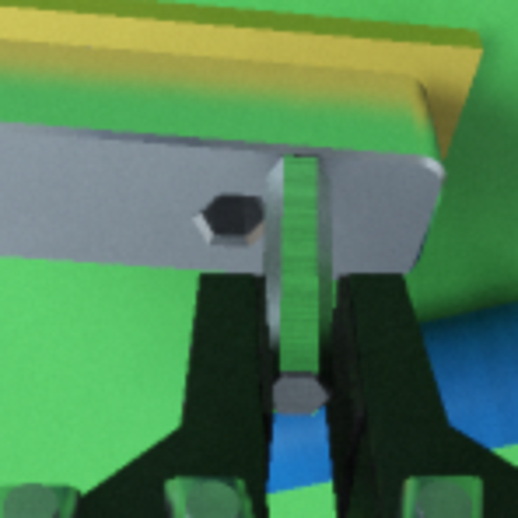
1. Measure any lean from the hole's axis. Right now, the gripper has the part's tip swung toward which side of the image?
Right
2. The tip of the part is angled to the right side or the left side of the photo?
It is angled to the right side.
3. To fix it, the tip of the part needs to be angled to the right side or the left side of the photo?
It needs to be angled to the left side.
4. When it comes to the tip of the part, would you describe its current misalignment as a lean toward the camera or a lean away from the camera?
Away
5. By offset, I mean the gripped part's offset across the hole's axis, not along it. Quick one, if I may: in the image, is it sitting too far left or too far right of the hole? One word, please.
right
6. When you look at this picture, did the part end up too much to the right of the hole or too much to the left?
right
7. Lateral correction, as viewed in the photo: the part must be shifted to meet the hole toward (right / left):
Left
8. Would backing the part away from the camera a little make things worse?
No
